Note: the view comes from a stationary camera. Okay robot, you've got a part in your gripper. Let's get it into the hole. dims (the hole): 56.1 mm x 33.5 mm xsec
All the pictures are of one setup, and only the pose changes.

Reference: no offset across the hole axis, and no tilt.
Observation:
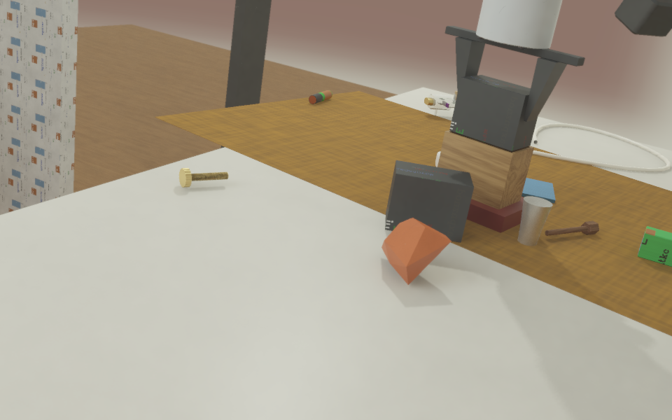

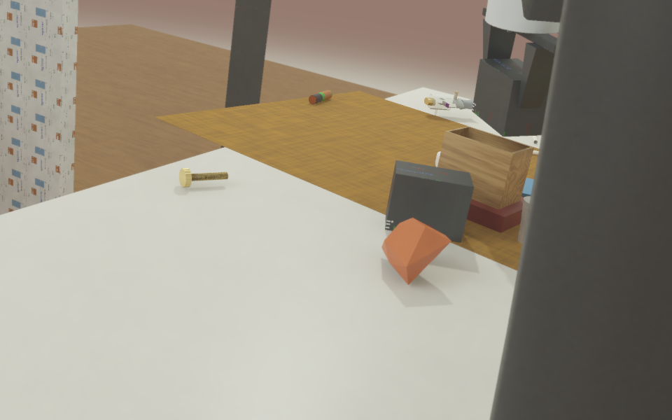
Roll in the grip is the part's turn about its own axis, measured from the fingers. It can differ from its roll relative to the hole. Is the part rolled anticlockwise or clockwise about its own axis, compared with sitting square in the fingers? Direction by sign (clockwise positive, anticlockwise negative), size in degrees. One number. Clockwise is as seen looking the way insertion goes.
0.0
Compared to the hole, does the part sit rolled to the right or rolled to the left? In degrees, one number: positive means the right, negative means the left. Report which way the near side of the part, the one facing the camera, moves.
-34.6
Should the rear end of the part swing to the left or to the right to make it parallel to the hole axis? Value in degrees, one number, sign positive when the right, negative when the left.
+3.2
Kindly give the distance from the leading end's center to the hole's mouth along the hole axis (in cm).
1.57

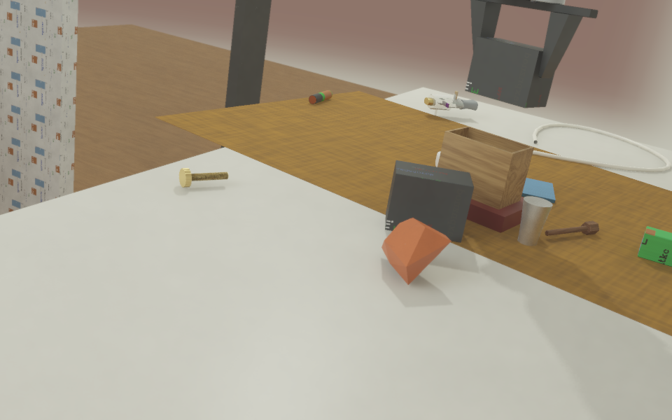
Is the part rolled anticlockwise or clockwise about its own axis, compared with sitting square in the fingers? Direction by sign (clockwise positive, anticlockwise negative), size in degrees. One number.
0.0
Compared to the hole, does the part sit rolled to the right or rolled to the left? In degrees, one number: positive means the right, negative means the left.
-4.8
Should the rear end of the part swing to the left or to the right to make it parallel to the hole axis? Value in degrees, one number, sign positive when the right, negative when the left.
0.0
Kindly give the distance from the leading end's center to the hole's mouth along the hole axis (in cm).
3.09

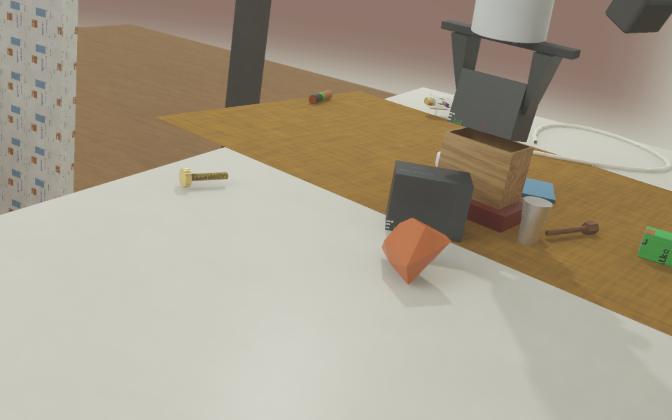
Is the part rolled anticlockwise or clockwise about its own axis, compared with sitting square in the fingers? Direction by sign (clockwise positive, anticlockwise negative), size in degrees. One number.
0.0
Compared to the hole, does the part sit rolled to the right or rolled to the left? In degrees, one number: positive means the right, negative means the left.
0.0
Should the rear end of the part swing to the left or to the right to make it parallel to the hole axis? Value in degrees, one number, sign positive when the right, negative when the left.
-3.7
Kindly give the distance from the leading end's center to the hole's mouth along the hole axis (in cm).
0.53

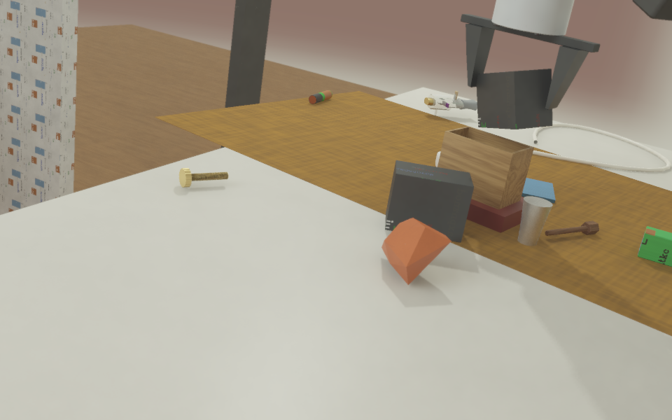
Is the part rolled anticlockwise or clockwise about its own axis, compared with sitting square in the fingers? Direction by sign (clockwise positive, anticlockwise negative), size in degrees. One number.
+31.7
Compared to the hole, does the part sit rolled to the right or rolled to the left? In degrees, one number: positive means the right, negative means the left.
-31.6
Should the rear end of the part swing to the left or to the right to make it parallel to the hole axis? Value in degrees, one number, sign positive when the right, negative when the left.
+15.4
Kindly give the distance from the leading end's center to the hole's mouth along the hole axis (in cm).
1.19

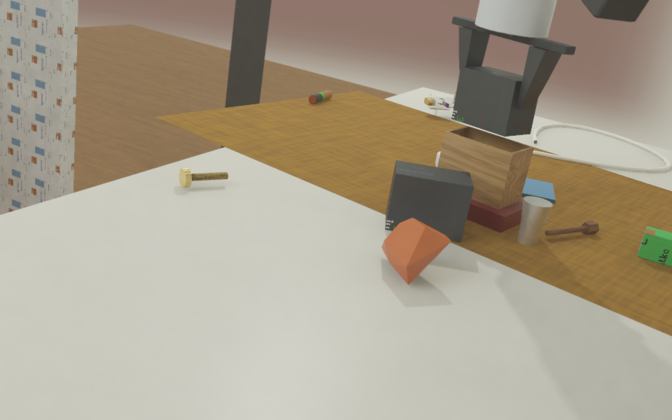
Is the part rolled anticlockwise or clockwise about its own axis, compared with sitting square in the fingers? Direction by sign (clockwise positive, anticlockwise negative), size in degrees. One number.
0.0
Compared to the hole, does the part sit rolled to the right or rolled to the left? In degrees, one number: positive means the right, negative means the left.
-11.5
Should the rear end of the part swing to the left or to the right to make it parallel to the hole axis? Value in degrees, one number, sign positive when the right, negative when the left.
+2.2
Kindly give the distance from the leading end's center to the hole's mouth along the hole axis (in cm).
0.66

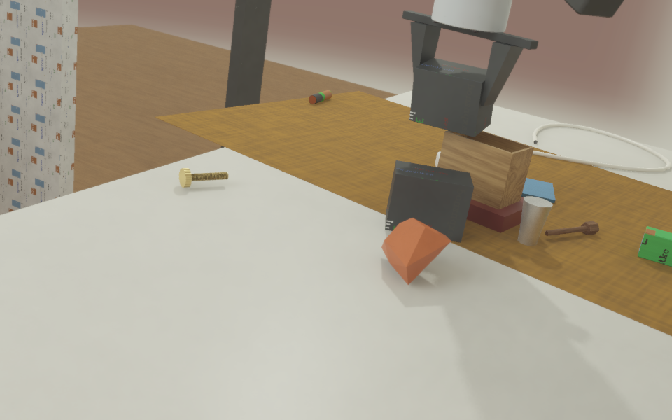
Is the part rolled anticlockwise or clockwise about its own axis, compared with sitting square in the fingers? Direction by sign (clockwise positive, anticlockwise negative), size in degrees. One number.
-8.1
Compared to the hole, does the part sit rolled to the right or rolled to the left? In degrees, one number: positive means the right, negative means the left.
+8.1
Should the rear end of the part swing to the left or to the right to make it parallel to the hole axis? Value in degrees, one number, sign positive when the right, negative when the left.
+4.4
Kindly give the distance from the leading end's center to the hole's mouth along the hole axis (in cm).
0.73

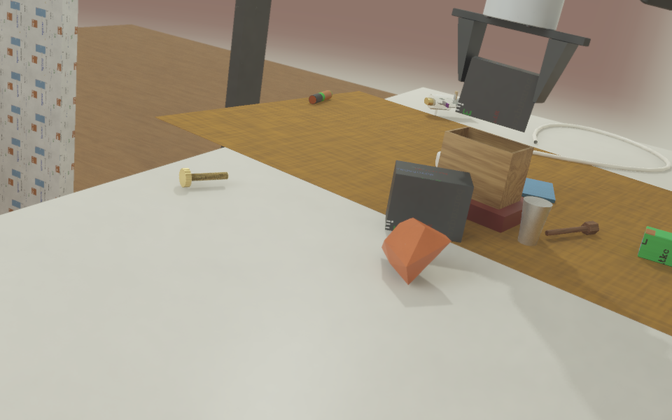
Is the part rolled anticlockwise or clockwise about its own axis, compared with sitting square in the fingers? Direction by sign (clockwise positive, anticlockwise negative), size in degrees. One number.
-23.6
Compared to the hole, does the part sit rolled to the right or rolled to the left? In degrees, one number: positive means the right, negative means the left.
+23.5
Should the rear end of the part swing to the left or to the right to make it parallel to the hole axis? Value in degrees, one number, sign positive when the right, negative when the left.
-4.9
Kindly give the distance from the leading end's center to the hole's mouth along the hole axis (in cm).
1.42
